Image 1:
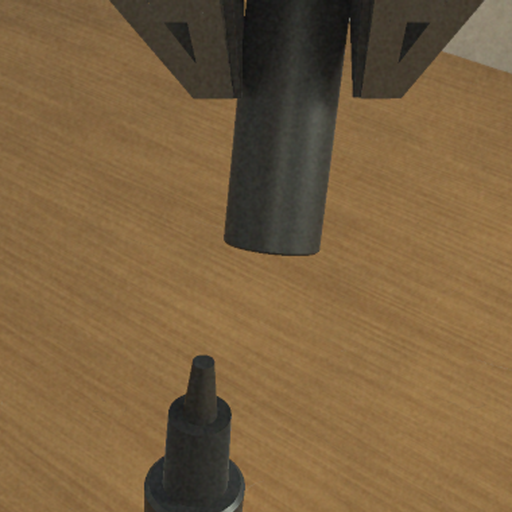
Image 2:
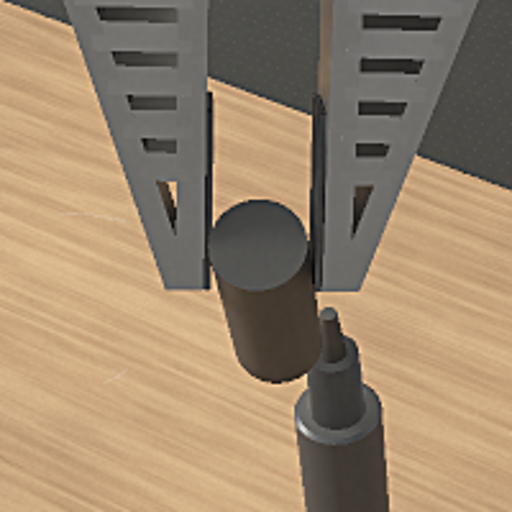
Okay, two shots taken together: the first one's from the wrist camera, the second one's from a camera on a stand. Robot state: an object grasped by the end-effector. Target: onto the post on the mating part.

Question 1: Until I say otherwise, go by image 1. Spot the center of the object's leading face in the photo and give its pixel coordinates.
(271, 246)

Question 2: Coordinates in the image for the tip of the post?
(203, 361)

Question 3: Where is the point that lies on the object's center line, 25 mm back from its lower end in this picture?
(296, 25)

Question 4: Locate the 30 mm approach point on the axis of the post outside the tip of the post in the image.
(221, 104)

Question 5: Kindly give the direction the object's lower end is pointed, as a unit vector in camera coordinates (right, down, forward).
[-0.12, 0.96, 0.25]

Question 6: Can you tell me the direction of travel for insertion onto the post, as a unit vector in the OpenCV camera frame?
[-0.13, 0.79, 0.60]

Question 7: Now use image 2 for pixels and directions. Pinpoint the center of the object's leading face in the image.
(278, 342)

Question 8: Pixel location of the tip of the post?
(328, 313)

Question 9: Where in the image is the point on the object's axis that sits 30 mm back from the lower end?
(259, 252)

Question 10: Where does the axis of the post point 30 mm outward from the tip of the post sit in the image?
(312, 150)

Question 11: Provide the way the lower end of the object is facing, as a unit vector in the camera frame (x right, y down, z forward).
[-0.01, 0.37, 0.93]

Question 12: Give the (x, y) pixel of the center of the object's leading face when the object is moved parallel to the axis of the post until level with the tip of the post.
(283, 384)

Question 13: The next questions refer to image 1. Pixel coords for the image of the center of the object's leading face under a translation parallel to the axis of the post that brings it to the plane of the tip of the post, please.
(264, 302)

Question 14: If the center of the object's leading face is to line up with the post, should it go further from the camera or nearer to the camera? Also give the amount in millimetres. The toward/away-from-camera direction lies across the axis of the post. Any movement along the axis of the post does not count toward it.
Nearer, 12.5 mm

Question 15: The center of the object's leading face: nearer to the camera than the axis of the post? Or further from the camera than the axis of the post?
Further

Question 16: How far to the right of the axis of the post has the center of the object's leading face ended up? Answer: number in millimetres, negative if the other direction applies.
6.5

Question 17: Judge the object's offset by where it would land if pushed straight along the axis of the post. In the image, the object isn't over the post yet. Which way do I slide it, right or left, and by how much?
Left, 6.5 mm

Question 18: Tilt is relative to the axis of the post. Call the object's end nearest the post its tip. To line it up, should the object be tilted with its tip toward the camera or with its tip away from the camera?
Tilt it 22° with its tip away from the camera.
